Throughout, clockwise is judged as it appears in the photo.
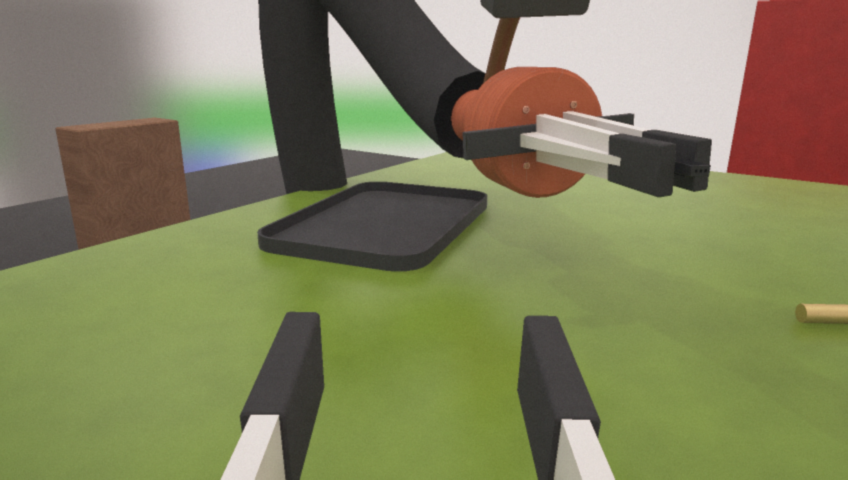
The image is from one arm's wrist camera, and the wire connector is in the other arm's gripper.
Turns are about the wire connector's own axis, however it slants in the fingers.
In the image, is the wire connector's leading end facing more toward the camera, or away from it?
toward
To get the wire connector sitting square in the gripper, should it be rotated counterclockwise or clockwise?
counterclockwise
